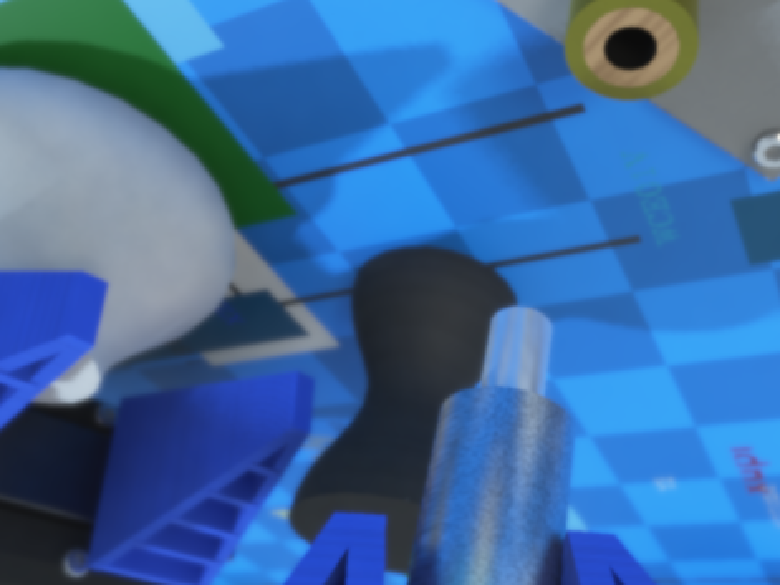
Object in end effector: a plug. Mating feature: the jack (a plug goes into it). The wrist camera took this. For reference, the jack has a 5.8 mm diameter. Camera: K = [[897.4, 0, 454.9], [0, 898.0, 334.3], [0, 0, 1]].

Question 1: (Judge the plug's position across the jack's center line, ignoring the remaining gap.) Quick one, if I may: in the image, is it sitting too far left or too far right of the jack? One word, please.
left
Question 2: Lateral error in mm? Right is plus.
-7.7 mm
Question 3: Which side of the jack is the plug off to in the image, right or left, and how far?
Left, 7.7 mm
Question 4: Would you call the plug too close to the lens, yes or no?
No
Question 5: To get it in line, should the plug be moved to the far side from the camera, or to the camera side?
To the camera side, 2.3 mm.
